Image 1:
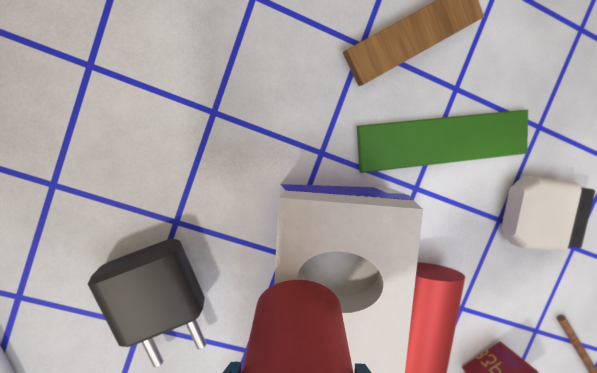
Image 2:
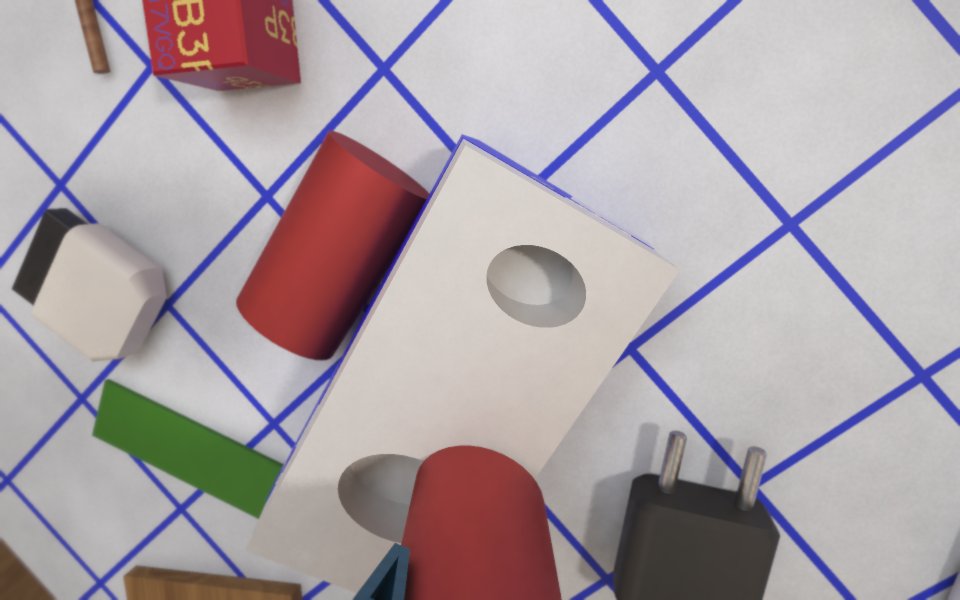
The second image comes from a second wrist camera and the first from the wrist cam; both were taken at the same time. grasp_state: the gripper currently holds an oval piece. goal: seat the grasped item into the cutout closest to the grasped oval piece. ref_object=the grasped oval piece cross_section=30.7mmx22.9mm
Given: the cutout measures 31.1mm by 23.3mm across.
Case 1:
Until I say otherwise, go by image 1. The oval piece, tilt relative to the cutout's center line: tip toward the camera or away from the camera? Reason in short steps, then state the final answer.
If it were straight, the oval piece would be seen about 27° from end-on
It's seen about 31° from end-on
Its tail end leans 31 - 27 = 4° away from the camera, so its tip points toward the camera
Answer: toward
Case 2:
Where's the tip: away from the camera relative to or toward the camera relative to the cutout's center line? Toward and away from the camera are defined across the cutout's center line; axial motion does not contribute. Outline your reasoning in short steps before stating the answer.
Image 1: tip at (298, 308), cutout at (339, 282)
Image 2: tip at (480, 495), cutout at (403, 500)
Let g be the gap along the axis, d the offset away from image 1's camera, and s the offset to the right in image 1
s ≈ -13.6 mm
In image 1 it looks 9.5 mm out along the axis: 0.39 g + 0.91 d + 0.12 s = 9.5
In image 2 it looks -2.3 mm out along the axis: 0.62 g - 0.71 d - 0.33 s = -2.3
Solving: g = 2.1 mm, d = 11.4 mm
Answer: away
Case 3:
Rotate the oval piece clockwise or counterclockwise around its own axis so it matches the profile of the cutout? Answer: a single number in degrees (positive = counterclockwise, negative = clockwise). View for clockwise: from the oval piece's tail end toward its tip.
-3
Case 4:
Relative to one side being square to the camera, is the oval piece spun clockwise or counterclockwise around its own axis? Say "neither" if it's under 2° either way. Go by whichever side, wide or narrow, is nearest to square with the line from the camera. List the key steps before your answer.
Across its tip, its midline runs from (256, 307) to (340, 309)
Square to the camera, that would run from (256, 307) to (340, 309)
So it's rolled about 0°
Answer: neither
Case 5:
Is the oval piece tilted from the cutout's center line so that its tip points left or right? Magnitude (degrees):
left, 6°
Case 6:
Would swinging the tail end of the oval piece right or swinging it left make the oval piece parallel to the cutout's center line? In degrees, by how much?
left, 6°
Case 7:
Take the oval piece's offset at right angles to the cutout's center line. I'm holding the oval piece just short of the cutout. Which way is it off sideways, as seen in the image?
Left.
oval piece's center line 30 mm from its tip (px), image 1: (297, 366)
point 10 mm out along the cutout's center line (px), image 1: (339, 294)
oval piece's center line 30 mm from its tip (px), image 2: (479, 588)
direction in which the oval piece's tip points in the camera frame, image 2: [0.01, -0.22, 0.98]
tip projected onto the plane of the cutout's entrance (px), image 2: (479, 490)
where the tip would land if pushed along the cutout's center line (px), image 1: (299, 306)
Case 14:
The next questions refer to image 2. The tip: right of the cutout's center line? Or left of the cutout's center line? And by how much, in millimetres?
right, 17.4 mm
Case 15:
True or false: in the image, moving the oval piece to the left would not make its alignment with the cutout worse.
True
